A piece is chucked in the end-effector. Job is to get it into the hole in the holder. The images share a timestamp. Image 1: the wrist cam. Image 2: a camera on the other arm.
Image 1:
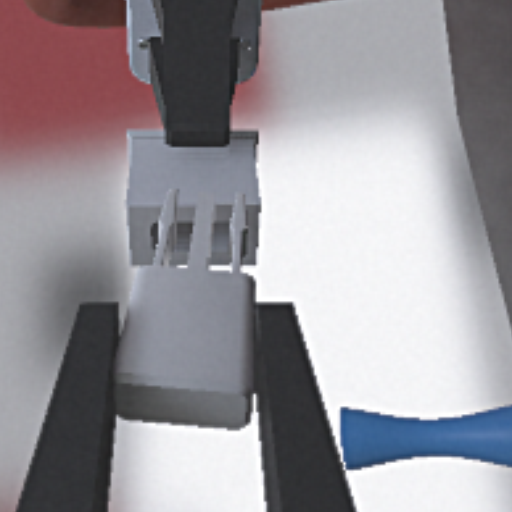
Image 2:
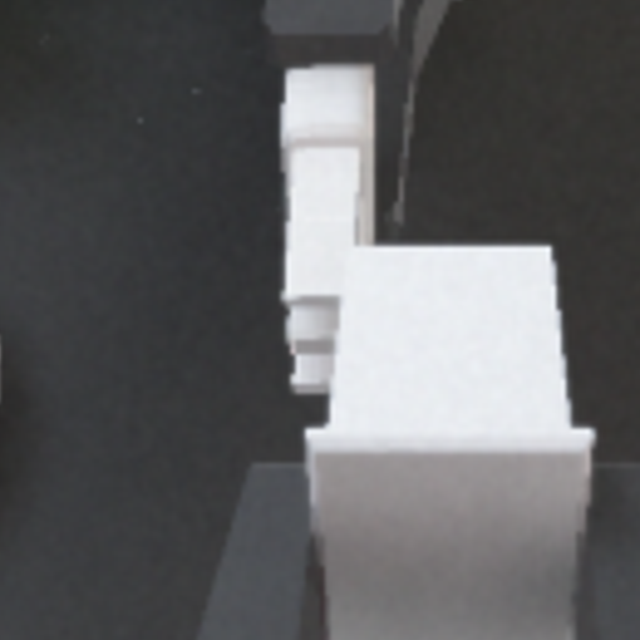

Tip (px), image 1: (206, 205)
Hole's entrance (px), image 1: (193, 236)
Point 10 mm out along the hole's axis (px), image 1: (193, 271)
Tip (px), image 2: (324, 345)
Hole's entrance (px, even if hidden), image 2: (449, 356)
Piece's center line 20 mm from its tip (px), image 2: (329, 212)
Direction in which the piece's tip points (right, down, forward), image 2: [0.05, 0.60, -0.80]
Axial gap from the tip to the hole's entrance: 4.2 mm
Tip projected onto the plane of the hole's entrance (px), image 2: (321, 375)
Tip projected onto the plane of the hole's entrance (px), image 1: (206, 191)

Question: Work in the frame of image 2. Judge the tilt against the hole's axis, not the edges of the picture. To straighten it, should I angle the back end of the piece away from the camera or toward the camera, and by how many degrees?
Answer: Away from the camera, 5.9 degrees

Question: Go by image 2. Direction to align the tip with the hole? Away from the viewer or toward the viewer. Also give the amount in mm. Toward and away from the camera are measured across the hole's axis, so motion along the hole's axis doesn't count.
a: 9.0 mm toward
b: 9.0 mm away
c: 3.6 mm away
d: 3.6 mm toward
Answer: d

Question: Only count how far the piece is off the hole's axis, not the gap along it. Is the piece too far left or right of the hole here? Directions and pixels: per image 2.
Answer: left

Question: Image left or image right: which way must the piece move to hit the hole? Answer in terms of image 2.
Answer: Image right

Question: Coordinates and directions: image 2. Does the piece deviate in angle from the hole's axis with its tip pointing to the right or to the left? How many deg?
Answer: Right, 3.4°

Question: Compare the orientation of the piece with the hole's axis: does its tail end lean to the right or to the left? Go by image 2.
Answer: Left

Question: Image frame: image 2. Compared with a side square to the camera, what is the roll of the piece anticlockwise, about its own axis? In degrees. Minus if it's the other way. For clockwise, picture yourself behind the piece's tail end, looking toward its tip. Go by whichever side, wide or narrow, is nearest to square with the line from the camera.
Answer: -4.5
